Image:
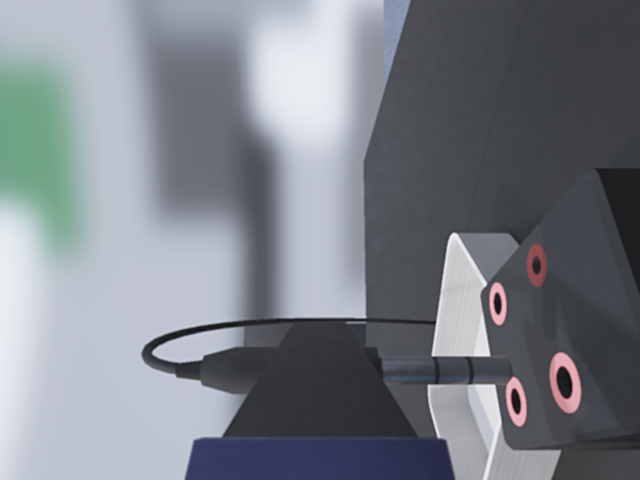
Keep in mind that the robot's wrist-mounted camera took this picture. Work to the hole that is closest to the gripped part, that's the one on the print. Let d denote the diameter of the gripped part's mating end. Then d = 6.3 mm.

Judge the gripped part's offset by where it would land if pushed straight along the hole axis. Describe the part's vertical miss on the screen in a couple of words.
Too far up

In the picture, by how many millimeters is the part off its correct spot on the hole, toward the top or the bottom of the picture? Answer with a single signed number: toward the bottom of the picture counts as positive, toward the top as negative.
-3 mm

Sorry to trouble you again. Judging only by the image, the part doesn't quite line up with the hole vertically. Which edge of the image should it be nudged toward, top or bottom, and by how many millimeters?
Bottom, 3 mm

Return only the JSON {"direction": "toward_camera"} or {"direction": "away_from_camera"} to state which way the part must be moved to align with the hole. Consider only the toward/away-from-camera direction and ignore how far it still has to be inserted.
{"direction": "toward_camera"}
